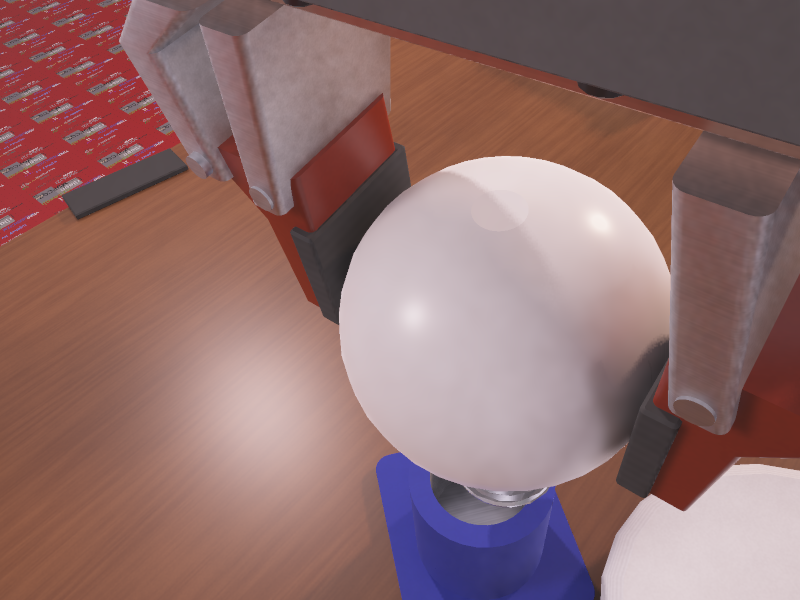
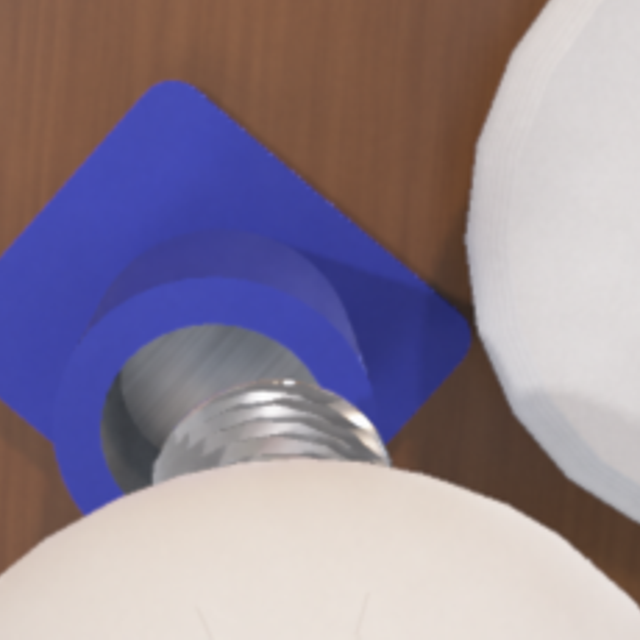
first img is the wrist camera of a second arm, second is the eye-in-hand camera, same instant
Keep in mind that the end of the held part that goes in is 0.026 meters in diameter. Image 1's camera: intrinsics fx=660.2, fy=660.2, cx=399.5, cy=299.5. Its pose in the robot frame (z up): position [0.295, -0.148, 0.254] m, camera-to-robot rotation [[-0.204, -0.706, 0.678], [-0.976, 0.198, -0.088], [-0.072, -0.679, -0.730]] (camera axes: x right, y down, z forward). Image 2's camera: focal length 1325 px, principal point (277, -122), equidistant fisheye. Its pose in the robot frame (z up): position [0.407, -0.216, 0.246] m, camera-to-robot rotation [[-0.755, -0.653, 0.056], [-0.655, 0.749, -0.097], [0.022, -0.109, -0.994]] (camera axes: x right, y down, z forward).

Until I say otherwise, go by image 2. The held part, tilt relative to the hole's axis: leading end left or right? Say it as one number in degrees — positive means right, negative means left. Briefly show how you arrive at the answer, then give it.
Leading end at (272, 480)
20 mm back along its center line: (280, 573)
If it were straight, that would be at (276, 550)
The difference has a component of 4.0 px right
At about 10.71 px/mm, that's 4.0 / 10.71 = 0.4 mm
Its back end leans asin(0.4 / 20) = 1° that way, so its leading end points left
So: -1
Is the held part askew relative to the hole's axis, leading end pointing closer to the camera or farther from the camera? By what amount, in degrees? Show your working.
Leading end at (272, 480)
20 mm back along its center line: (280, 573)
If it were straight, that would be at (276, 550)
The difference has a component of 23.7 px farther from the camera
At about 9.42 px/mm, that's 23.7 / 9.42 = 2.5 mm
Its back end leans asin(2.5 / 20) = 7° that way, so its leading end points closer to the camera
So: 7° closer
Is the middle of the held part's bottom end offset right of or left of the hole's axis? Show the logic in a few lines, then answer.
Leading end at (272, 480), hole at (214, 433)
Gap along the axis ≈ 16.5 mm
Pushed straight in, it lands at (270, 435)
Its miss has a component of 55.5 px right
Scale that way ≈ 8.38 px/mm
Offset = 55.5 / 8.38 = 6.6 mm
So: right
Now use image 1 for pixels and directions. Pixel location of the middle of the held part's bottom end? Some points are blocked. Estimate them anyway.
(504, 458)
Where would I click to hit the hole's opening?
(481, 475)
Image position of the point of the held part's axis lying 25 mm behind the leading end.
(503, 411)
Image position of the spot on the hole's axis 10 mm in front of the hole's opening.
(481, 456)
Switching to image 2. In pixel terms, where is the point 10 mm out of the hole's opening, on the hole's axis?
(212, 459)
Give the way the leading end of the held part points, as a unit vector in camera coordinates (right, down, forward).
[-0.04, -0.02, 1.00]
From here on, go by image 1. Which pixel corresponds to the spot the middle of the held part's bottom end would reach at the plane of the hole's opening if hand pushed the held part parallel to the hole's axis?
(502, 489)
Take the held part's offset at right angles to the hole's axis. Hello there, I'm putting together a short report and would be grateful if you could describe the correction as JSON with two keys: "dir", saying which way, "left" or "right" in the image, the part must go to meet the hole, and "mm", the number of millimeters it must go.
{"dir": "left", "mm": 5.7}
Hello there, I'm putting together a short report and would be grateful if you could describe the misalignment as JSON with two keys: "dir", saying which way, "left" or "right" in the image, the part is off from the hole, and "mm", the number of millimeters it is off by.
{"dir": "right", "mm": 5.7}
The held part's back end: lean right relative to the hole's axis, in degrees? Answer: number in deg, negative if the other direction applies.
-3
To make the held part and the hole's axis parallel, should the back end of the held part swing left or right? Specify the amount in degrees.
3° right
